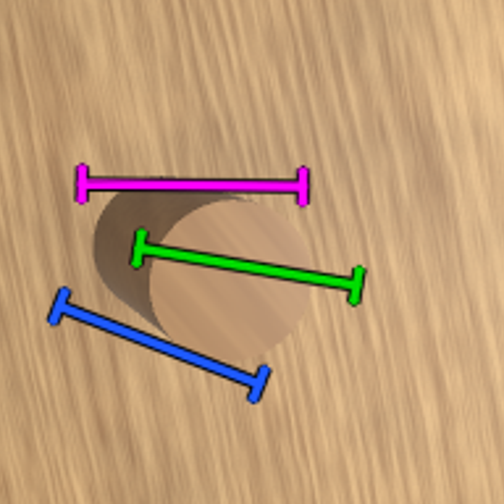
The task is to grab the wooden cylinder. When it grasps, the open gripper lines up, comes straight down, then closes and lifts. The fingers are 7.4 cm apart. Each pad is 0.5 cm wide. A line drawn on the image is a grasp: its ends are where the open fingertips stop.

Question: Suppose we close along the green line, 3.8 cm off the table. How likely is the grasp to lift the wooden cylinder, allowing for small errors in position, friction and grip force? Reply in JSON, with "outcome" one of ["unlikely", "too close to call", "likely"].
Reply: {"outcome": "unlikely"}
